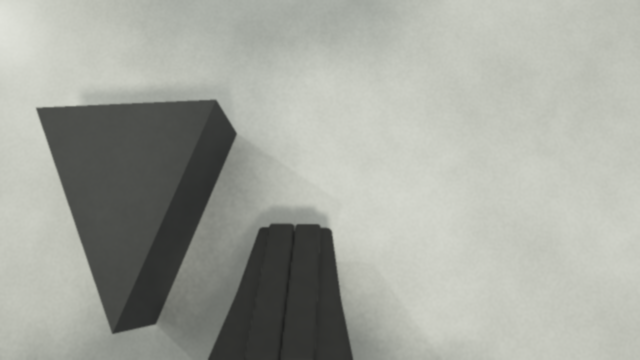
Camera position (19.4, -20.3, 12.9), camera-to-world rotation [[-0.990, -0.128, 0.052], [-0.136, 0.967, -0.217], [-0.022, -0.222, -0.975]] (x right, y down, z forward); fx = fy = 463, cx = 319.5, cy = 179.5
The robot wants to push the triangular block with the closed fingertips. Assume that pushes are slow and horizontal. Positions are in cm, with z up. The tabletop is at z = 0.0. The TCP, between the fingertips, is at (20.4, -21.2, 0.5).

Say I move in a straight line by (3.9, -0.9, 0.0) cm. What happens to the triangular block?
It slides along with almost no turn.

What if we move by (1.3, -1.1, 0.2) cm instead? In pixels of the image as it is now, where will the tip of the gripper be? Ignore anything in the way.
(253, 198)

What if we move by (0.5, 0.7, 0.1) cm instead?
(270, 271)

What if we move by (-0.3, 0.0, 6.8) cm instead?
(276, 201)

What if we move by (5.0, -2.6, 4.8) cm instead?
(23, 44)

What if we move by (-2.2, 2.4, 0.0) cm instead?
(367, 350)

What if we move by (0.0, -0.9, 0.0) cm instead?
(300, 213)

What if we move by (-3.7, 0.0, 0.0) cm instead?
(434, 264)
